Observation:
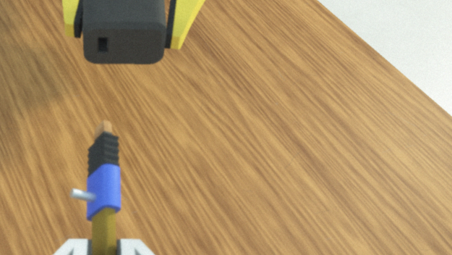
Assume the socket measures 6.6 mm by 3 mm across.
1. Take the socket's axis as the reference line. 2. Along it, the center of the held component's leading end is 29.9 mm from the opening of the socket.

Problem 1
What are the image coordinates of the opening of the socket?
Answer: (103, 45)

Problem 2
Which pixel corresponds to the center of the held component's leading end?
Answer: (102, 124)

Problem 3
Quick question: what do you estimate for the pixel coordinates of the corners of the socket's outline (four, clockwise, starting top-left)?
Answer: (98, 38), (107, 38), (107, 52), (98, 52)

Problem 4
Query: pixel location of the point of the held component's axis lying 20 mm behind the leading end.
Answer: (103, 183)

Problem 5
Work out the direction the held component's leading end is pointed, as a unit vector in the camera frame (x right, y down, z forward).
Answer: [-0.01, -0.89, 0.45]

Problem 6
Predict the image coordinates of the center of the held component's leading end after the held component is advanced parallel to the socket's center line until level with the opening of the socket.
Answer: (103, 50)

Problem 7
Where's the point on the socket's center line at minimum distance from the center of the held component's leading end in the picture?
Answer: (102, 120)

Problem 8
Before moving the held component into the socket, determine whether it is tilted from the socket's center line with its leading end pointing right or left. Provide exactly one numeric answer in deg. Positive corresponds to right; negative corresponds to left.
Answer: 0

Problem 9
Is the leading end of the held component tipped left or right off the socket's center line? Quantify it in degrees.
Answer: 0°

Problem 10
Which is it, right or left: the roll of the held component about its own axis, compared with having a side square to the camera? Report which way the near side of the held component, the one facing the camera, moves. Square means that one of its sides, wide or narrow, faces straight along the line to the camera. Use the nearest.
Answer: Right

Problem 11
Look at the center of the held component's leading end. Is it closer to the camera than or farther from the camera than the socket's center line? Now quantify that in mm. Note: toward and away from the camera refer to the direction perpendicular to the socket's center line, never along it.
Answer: 2.2 mm farther

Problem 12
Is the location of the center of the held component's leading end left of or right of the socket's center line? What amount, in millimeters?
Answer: 0.0 mm

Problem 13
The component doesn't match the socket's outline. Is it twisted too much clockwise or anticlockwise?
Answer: clockwise

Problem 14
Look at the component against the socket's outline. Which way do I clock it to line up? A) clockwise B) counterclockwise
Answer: B

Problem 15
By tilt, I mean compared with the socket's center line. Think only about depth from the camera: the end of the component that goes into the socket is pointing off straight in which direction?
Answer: Toward the camera
